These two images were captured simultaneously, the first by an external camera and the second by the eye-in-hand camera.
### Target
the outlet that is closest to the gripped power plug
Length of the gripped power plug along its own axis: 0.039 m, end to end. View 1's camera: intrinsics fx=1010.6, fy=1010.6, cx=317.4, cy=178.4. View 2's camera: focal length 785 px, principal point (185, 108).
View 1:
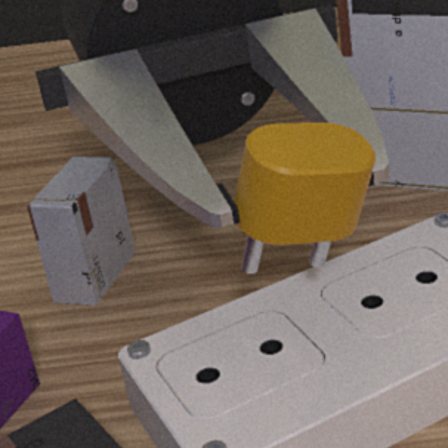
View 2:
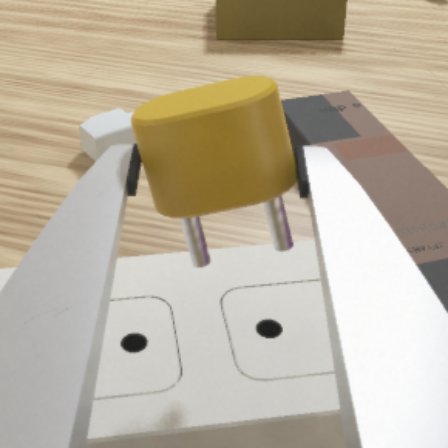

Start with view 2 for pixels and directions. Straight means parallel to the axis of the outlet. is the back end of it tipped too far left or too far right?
left

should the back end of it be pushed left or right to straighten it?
right

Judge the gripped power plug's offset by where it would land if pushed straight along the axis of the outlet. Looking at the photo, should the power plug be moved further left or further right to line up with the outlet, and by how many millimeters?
Further right, 15.8 mm

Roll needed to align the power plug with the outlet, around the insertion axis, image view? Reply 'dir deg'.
ccw 10

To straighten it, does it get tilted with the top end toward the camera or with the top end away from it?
Top toward

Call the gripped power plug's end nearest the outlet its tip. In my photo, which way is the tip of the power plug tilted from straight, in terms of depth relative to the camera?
Toward the camera

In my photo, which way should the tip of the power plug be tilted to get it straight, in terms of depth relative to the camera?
Away from the camera

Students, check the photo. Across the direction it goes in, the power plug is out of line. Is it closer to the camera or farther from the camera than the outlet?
Closer

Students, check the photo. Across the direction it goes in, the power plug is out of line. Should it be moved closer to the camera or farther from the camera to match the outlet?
Farther
